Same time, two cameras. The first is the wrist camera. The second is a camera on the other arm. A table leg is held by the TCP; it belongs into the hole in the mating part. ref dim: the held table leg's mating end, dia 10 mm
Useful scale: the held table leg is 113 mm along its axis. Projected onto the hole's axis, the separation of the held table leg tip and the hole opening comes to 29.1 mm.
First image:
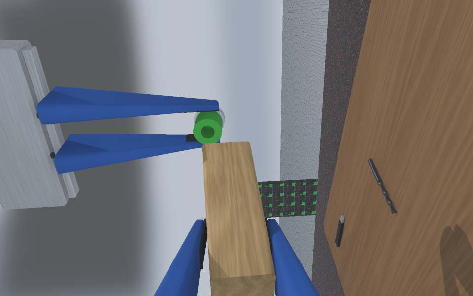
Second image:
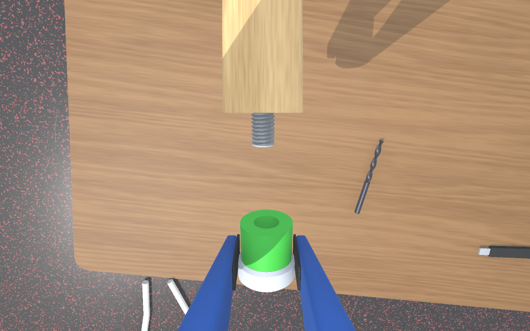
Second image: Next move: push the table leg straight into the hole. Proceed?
No. Swing the table leg's back end 4.9° toward the viewer, pivoting on its tip. Move the table leg 1.4 mm to the right and 13.9 mm toward the viewer. Then guide it straight in.
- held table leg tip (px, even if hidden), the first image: (225, 150)
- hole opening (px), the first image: (207, 132)
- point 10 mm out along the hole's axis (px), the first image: (206, 138)
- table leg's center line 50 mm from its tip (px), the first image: (230, 196)
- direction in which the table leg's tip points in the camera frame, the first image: [-0.10, -0.50, 0.86]
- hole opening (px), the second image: (266, 222)
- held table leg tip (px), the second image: (263, 144)
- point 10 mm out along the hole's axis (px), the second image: (266, 200)
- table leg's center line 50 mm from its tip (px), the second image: (262, 18)
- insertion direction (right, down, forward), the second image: [0.00, 0.93, 0.36]
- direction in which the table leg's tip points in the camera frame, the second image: [0.00, 0.96, 0.28]
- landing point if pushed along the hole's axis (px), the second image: (263, 206)
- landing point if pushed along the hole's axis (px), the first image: (225, 130)

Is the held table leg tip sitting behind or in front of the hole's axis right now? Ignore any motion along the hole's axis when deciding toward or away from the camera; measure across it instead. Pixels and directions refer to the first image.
in front
